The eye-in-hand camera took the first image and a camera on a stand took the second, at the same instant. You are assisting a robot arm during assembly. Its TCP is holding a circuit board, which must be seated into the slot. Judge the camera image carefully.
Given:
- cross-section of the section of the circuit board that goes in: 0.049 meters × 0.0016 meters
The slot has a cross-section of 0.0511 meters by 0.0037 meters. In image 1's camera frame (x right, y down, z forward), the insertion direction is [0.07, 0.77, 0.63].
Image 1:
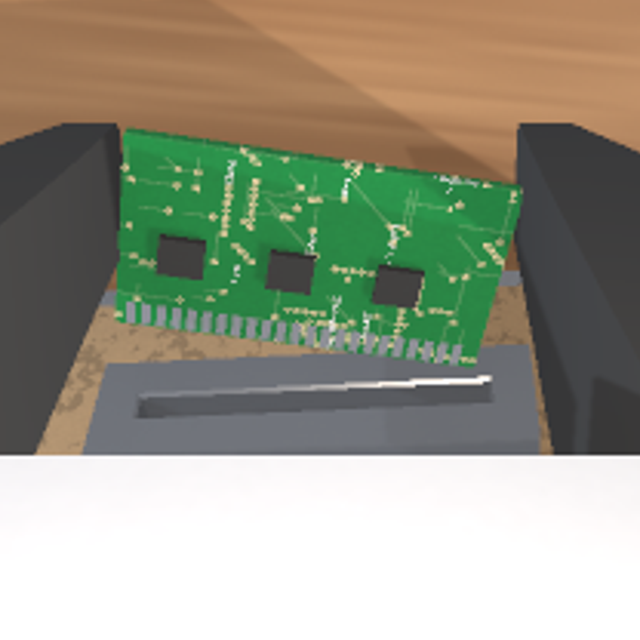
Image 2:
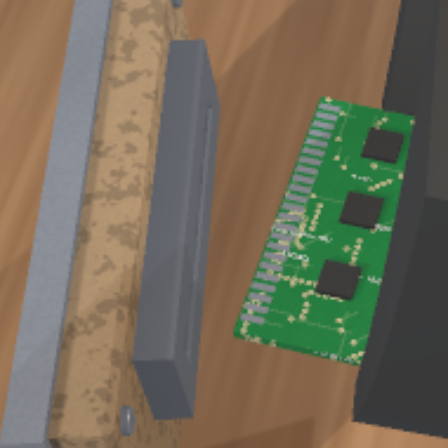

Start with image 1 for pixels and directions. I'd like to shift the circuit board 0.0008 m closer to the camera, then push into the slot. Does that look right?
No. That move goes the wrong way. Tilt the circuit board's back end 15° left and 3° closer to the camera, pivoting on its leading end. Shift the circuit board 0.0008 m farther from the camera. Then push it straight in.
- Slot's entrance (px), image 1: [312, 398]
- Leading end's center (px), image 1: [297, 342]
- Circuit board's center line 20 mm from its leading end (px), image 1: [317, 225]
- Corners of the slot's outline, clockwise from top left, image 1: [140, 395], [488, 379], [490, 400], [135, 416]
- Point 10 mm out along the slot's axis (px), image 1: [303, 351]
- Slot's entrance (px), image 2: [199, 219]
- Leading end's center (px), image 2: [279, 210]
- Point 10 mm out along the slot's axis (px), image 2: [261, 216]
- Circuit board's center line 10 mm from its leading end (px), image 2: [339, 223]
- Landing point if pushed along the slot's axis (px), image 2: [198, 213]
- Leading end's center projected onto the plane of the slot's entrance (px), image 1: [309, 403]
